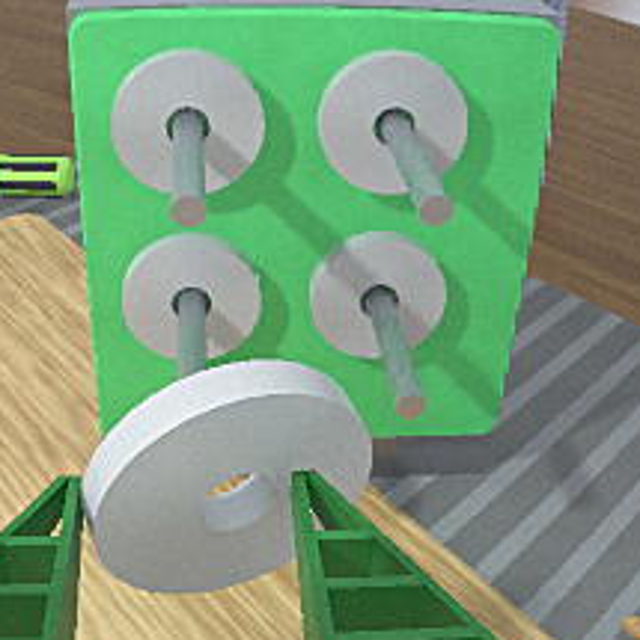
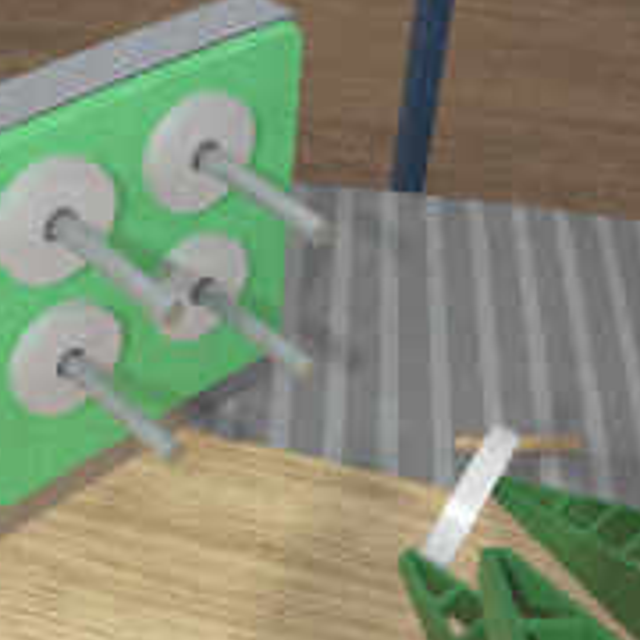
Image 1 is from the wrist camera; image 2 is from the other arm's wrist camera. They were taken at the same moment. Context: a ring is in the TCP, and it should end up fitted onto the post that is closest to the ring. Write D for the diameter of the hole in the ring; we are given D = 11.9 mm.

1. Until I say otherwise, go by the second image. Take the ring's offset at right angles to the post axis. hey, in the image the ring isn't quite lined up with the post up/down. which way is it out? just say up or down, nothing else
up

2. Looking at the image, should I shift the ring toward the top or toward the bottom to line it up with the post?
Shift it toward the bottom of the image.

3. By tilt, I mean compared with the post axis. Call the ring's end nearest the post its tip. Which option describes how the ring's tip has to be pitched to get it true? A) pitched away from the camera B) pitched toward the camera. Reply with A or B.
A

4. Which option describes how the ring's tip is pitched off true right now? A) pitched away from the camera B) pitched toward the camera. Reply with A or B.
B

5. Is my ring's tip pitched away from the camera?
No.

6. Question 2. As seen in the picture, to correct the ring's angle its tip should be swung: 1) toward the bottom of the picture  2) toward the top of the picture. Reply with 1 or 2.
2

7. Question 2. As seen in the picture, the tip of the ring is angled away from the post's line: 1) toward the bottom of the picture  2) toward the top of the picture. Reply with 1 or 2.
1

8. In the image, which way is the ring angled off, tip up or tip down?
Tip down

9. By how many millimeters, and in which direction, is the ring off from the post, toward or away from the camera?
3 mm toward the camera

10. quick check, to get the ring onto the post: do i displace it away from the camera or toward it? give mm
away from the camera, 3 mm
